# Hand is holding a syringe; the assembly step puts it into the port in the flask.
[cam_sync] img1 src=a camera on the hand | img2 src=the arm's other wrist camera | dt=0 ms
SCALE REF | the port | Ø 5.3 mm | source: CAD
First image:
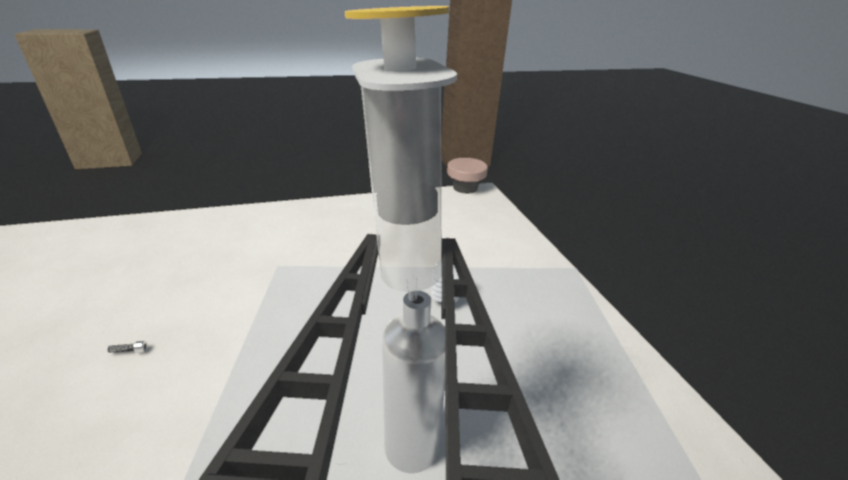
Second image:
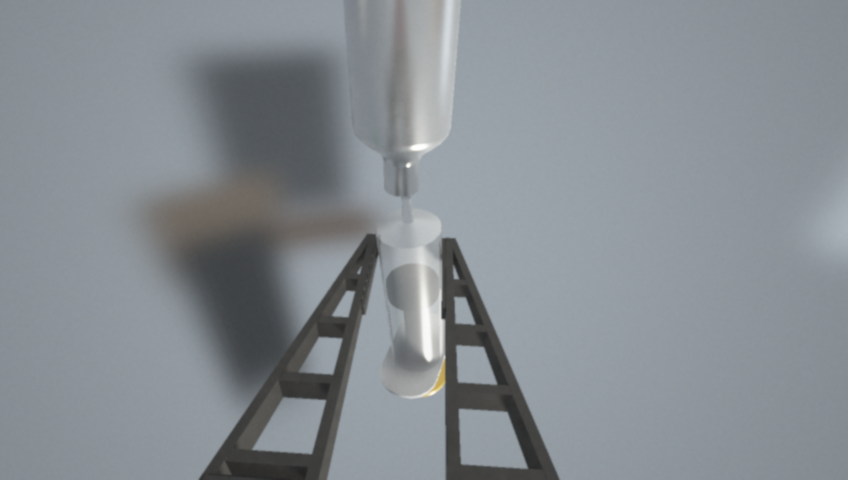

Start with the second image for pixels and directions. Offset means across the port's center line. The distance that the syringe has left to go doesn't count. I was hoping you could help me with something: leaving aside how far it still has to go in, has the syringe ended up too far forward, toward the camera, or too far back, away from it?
forward

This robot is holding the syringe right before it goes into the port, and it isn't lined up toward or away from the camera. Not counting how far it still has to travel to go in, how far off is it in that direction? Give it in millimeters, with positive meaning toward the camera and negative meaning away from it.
+2.2 mm

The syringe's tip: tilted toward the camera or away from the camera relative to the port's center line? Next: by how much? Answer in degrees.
Toward, 1 degree

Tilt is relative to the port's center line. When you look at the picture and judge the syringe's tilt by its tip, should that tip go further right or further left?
The tip should go further right.
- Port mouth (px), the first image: [417, 299]
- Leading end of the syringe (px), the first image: [412, 298]
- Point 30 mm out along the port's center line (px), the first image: [419, 236]
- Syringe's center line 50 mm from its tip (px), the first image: [406, 181]
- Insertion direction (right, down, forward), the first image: [-0.03, 0.84, 0.54]
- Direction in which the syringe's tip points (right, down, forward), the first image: [0.04, 0.85, 0.52]
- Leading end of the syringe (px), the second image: [406, 197]
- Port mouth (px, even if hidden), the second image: [401, 187]
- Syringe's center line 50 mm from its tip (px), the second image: [413, 300]
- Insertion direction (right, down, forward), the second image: [0.02, -0.79, -0.61]
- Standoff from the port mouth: 2.3 mm
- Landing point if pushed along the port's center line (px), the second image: [406, 191]
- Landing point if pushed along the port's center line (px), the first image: [412, 302]
